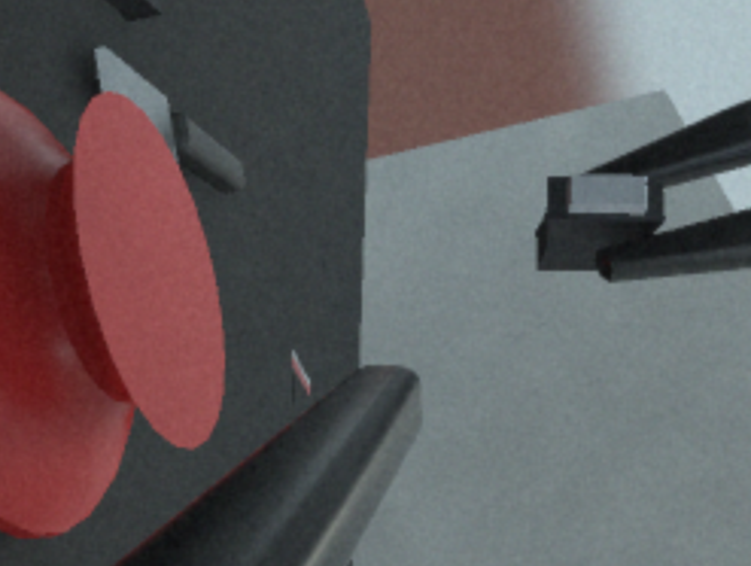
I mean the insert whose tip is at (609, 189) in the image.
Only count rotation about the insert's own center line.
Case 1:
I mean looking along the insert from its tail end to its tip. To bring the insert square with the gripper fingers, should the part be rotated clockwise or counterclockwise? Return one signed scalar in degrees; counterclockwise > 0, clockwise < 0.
-17
